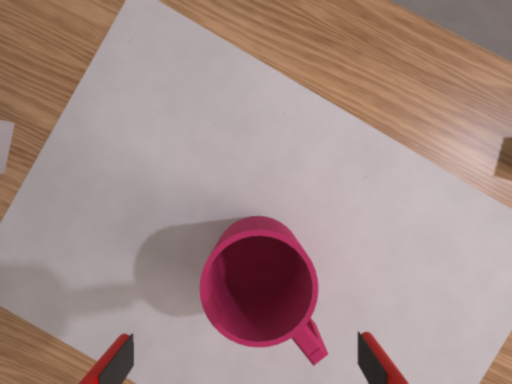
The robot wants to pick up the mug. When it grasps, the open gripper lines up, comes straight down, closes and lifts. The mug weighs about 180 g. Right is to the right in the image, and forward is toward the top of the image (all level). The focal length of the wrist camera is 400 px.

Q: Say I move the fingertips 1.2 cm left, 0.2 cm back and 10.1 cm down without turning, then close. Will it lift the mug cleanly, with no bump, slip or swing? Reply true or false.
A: false

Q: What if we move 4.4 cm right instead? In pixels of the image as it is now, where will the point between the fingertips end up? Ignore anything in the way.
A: (354, 348)

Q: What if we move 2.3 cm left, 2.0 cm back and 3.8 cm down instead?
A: (201, 355)

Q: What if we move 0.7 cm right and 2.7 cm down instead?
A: (262, 323)
